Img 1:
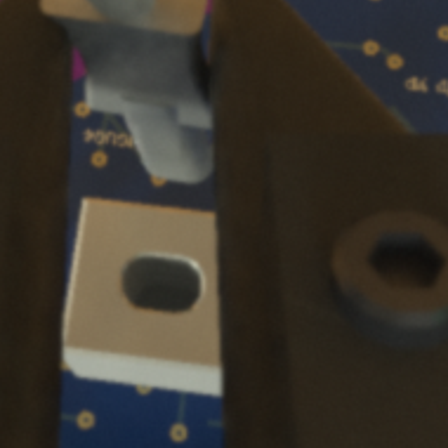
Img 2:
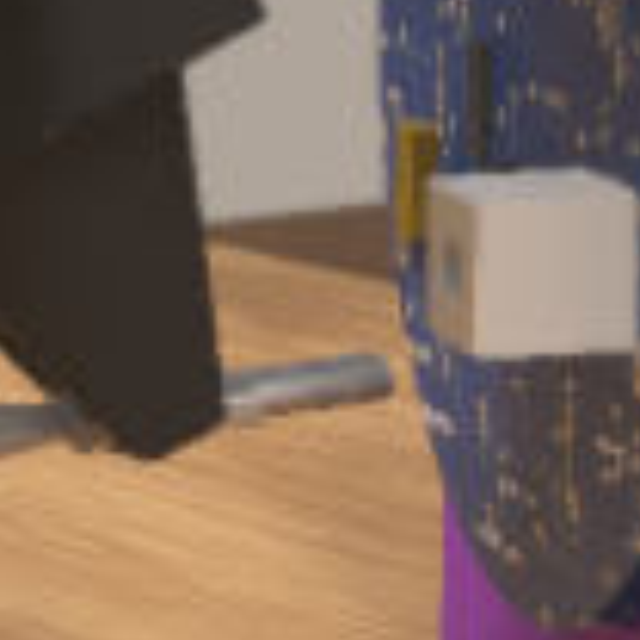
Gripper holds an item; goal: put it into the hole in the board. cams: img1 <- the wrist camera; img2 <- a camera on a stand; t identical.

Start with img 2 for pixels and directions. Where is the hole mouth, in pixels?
(450, 267)
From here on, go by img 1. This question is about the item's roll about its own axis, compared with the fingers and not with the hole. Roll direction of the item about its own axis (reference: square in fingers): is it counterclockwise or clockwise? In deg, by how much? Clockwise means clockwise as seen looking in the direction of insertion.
clockwise, 14°
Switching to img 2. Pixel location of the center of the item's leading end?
(380, 375)
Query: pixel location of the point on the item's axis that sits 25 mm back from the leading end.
(80, 419)
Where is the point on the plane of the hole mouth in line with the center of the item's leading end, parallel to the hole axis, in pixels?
(447, 371)
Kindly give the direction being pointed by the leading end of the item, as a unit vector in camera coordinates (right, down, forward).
[0.98, -0.15, 0.12]
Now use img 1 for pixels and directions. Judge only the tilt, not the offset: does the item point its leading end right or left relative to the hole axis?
right
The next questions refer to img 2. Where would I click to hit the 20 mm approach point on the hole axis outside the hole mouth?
(202, 281)
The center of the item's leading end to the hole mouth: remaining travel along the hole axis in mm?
5.4 mm
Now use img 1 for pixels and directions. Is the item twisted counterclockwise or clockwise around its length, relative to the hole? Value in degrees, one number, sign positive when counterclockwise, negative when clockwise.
-5
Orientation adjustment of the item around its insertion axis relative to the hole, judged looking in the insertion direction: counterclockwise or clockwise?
counterclockwise
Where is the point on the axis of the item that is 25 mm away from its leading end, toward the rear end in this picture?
(127, 12)
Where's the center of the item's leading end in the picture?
(179, 160)
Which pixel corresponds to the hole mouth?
(161, 283)
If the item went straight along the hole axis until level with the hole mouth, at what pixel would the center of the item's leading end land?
(182, 179)
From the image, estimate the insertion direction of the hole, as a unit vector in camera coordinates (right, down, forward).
[0.07, 0.43, 0.90]
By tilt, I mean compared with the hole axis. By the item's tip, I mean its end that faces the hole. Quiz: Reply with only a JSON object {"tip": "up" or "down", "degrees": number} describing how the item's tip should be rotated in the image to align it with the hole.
{"tip": "up", "degrees": 4}
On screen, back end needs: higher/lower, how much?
Lower, 4°
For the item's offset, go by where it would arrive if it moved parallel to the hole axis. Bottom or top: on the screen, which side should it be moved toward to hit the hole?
bottom
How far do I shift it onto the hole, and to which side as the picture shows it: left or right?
1.7 mm to the left
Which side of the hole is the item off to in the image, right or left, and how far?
Right, 1.7 mm
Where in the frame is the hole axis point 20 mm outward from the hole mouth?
(144, 219)
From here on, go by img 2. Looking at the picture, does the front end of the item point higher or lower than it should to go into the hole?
higher
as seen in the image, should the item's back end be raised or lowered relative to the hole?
it should be raised.
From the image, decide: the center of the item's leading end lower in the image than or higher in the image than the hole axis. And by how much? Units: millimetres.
lower, 8.2 mm
